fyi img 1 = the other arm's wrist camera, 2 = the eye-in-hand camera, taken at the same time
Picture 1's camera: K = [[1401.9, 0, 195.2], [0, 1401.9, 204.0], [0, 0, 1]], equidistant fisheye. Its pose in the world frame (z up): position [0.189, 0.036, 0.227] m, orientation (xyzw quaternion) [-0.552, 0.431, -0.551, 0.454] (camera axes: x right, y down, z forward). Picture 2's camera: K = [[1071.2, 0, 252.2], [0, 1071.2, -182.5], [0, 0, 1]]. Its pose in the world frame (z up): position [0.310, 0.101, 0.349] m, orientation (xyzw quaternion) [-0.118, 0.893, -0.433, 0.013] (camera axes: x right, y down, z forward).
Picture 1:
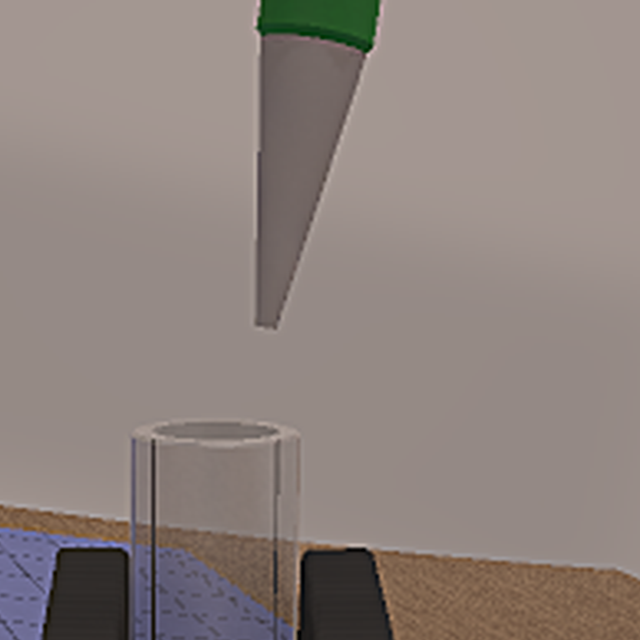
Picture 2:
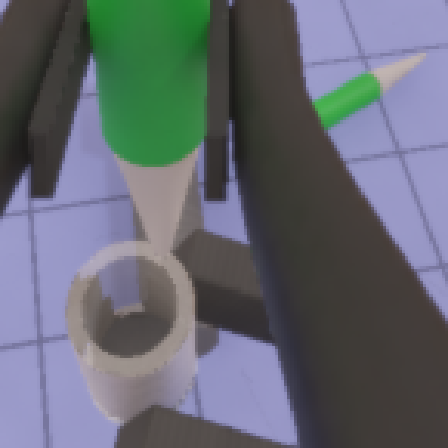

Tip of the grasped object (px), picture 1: [265, 327]
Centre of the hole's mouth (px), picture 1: [215, 430]
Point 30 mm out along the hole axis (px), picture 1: [218, 137]
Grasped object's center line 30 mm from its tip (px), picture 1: [315, 33]
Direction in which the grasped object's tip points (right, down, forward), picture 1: [-0.17, 0.98, -0.06]
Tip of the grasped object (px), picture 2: [162, 249]
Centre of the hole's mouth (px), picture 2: [130, 305]
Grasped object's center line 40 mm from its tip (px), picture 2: [152, 60]
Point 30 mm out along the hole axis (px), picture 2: [116, 230]
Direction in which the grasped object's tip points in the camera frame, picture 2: [-0.03, 0.76, 0.65]
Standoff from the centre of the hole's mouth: 10.9 mm
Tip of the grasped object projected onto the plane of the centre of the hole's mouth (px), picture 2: [164, 275]
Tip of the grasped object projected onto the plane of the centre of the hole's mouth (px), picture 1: [264, 436]
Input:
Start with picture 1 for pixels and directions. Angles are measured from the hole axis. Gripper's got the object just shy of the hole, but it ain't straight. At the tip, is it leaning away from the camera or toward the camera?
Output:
Toward
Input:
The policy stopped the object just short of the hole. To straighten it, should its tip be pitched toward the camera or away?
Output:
Its tip should be pitched away from the camera.
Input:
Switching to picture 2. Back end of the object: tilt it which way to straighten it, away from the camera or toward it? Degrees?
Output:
Toward the camera, 9.7°
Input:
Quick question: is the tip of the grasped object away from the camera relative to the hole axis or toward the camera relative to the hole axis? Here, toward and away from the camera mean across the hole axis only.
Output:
Away
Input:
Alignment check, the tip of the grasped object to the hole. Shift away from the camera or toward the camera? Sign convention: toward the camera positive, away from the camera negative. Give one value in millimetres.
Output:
3.0
